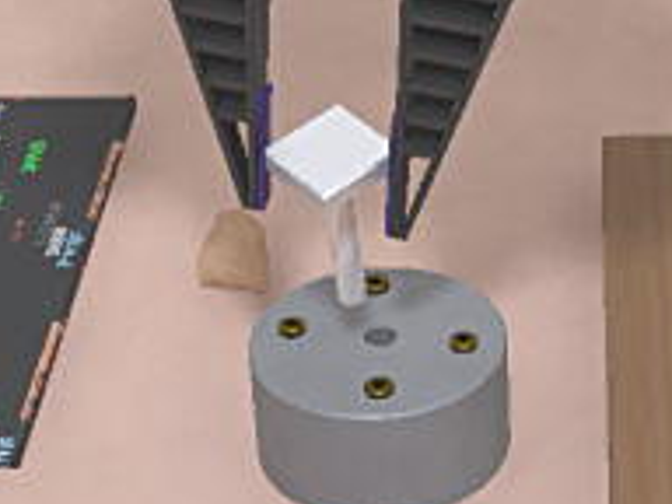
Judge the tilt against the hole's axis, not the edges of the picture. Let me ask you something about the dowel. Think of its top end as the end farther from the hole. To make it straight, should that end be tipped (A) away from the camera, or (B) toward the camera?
A
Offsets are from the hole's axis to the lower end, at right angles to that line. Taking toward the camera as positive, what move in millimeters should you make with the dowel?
-4.8 mm
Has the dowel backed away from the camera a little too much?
No
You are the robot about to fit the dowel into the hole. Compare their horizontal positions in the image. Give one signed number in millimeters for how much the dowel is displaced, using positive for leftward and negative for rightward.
+4.8 mm
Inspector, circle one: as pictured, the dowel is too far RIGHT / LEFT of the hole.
Left
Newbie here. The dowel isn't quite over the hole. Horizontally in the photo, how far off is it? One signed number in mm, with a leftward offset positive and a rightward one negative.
+4.8 mm
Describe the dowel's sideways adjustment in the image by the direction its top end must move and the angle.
Right, 3°
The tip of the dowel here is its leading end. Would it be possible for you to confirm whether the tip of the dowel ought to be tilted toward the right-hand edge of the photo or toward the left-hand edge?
It ought to be tilted toward the left-hand edge.
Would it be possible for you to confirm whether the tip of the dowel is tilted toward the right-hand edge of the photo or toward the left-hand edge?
It is tilted toward the right-hand edge.
